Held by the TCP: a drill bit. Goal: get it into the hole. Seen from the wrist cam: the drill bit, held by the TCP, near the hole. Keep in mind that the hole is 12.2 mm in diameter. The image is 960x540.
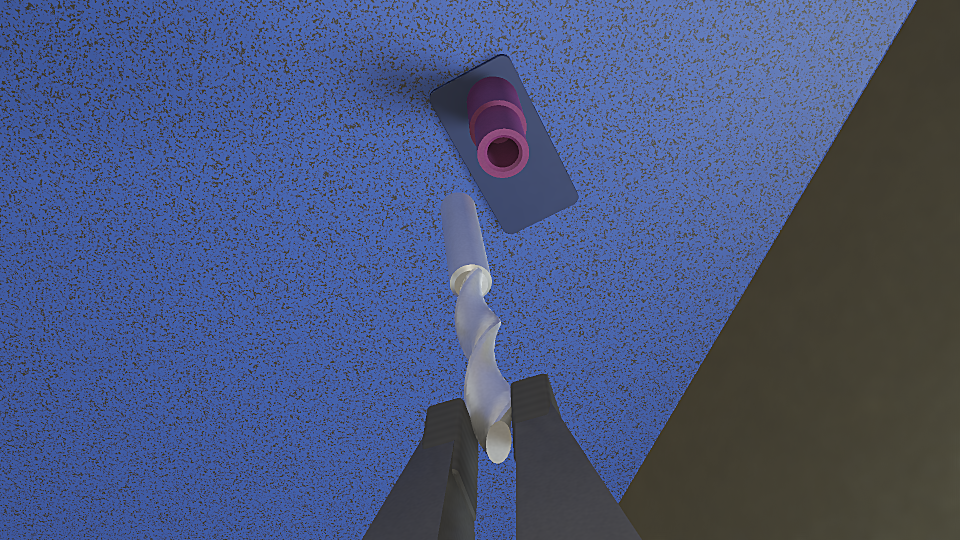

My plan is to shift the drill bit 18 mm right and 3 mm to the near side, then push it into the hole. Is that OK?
No. Tilt the drill bit's tail end 3 deg left, pivoting on its leading end. Then make that move, and guide it straight in.

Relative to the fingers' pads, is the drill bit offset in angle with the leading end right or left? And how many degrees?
Left, 3 deg
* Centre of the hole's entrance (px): [503, 153]
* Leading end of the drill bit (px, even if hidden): [457, 206]
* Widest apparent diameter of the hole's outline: 32 px
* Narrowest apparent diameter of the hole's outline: 30 px
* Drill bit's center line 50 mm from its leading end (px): [470, 283]
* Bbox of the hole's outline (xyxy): [487, 138, 519, 168]
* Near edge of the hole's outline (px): [501, 138]
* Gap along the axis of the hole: 37 mm
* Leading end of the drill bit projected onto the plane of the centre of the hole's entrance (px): [455, 166]
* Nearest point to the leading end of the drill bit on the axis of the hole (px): [511, 192]
